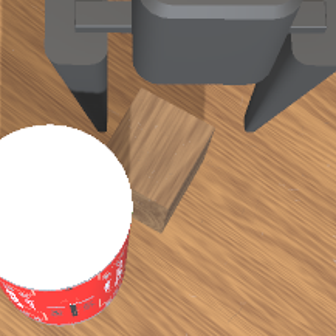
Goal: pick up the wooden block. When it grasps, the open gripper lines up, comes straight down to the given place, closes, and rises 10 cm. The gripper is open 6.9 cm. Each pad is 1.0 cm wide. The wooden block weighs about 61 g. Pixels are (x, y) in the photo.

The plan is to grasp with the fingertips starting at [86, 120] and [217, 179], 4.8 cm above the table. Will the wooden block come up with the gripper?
Yes
